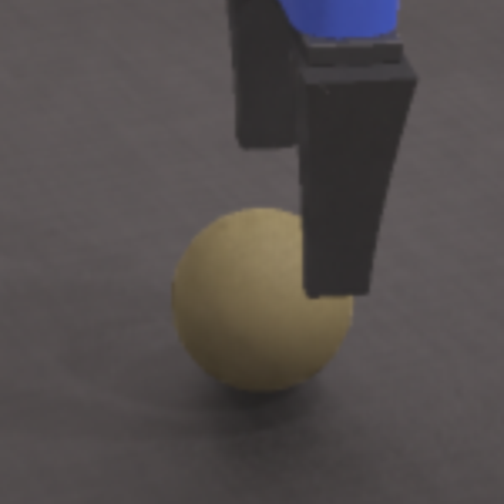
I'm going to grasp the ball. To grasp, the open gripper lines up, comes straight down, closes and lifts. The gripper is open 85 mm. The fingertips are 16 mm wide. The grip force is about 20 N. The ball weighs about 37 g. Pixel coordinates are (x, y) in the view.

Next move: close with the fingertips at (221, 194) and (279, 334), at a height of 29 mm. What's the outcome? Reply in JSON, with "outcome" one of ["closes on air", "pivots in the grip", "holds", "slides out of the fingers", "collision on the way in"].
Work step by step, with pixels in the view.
Way in: clear.
The fingers overlap it by 20 mm from their tips.
Width at the pads: 47 mm
Once gripped, the pads press on it about 10° from head-on.
Weight: about 37 g
Center of mass: (261, 299), 1 mm horizontally from the middle of where it's gripped
The pads can hold that.
Answer: {"outcome": "holds"}
